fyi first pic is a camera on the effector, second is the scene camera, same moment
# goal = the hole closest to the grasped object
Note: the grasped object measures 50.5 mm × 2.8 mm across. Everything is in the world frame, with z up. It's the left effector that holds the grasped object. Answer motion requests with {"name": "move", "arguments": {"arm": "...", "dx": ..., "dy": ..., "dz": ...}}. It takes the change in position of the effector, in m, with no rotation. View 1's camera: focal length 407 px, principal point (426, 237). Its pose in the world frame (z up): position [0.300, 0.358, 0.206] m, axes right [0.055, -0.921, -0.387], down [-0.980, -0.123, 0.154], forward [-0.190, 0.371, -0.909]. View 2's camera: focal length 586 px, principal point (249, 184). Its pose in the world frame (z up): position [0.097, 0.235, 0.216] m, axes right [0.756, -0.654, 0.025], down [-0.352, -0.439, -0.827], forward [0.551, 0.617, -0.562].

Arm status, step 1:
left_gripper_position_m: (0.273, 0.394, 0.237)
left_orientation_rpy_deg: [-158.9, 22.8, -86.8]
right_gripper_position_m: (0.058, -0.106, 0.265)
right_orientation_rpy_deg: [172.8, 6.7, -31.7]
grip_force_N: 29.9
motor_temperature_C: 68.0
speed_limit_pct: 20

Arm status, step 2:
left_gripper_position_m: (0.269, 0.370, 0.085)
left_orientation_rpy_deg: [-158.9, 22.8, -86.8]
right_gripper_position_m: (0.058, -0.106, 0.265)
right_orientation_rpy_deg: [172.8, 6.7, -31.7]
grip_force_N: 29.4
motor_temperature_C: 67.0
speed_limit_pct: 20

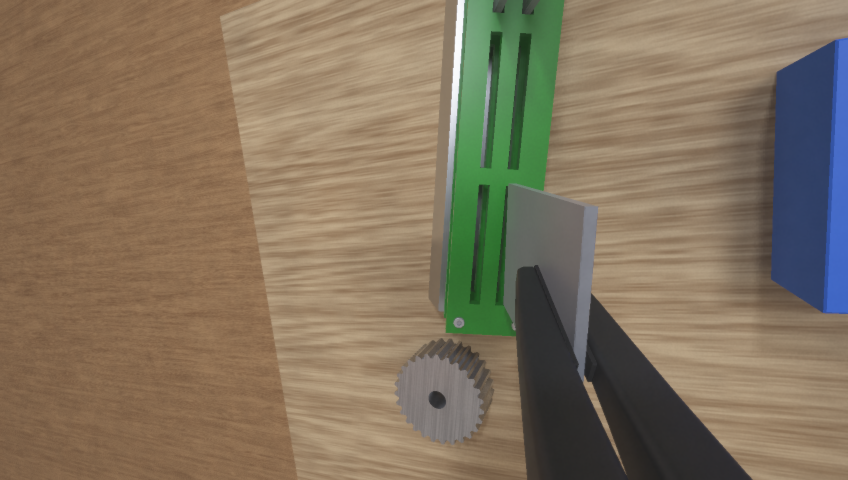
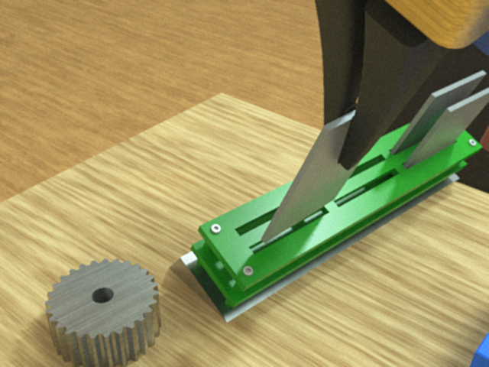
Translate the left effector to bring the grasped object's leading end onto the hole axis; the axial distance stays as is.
{"name": "move", "arguments": {"arm": "left", "dx": -0.002, "dy": 0.000, "dz": 0.000}}
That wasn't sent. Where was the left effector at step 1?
(0.273, 0.394, 0.237)
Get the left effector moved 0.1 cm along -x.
{"name": "move", "arguments": {"arm": "left", "dx": -0.001, "dy": 0.000, "dz": 0.000}}
